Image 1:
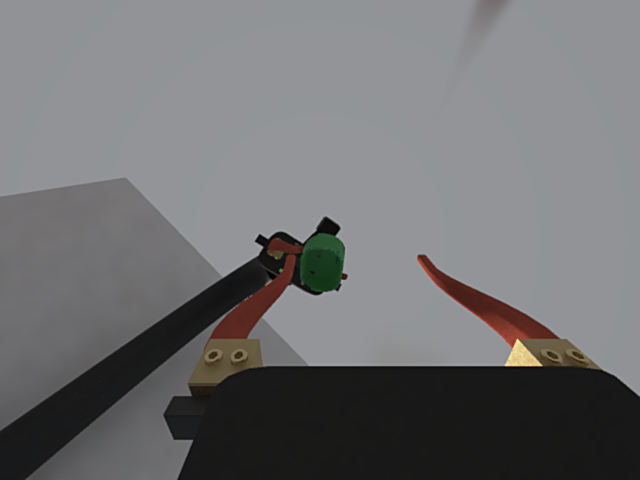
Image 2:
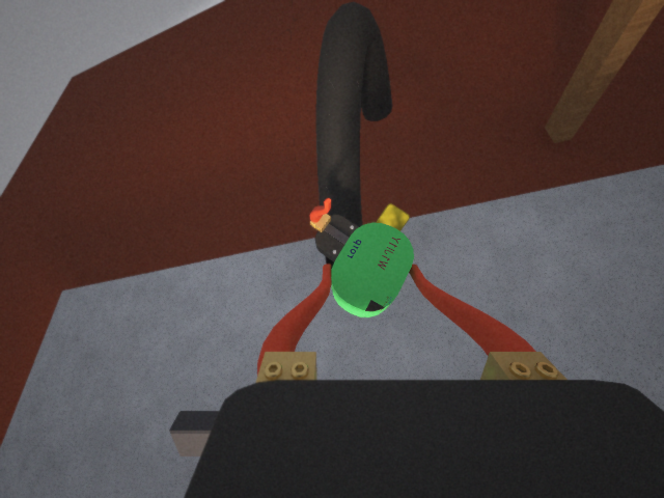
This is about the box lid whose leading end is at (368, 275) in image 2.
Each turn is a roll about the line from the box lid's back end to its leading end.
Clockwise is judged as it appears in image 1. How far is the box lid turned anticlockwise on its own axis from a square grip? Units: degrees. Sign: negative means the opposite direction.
30
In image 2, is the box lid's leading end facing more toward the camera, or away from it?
Away
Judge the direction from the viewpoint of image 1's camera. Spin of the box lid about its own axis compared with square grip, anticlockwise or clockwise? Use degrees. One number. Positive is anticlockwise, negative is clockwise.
30
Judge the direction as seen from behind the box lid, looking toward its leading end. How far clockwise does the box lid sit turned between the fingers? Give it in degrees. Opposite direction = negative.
30
